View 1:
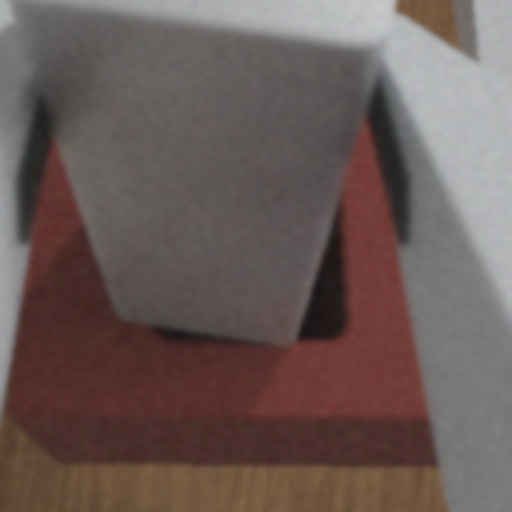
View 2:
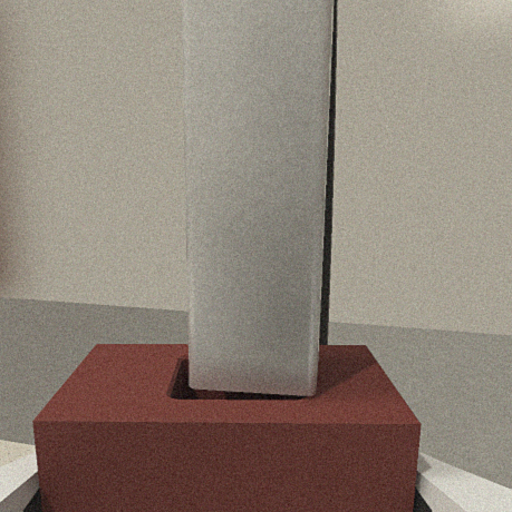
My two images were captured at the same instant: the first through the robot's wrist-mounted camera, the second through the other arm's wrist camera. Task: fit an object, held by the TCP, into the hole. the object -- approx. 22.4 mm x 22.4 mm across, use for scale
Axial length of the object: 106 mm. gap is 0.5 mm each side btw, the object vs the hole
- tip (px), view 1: [215, 238]
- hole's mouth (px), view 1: [248, 239]
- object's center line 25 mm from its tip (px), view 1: [215, 186]
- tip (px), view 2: [258, 370]
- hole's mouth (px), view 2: [236, 375]
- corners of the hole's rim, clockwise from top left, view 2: [182, 355], [293, 356], [304, 399], [168, 398]
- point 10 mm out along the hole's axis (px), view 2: [237, 324]
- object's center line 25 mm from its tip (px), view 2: [259, 239]
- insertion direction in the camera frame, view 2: [0.00, 0.96, 0.28]
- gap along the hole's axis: 0.8 mm
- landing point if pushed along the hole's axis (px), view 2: [258, 375]
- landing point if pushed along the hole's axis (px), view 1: [215, 239]

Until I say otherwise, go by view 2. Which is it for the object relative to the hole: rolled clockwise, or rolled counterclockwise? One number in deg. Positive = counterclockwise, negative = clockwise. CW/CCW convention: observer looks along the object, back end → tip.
-8.4

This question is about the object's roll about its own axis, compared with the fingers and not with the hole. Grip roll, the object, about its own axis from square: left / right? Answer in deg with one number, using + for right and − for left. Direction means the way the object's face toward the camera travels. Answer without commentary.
-8.4
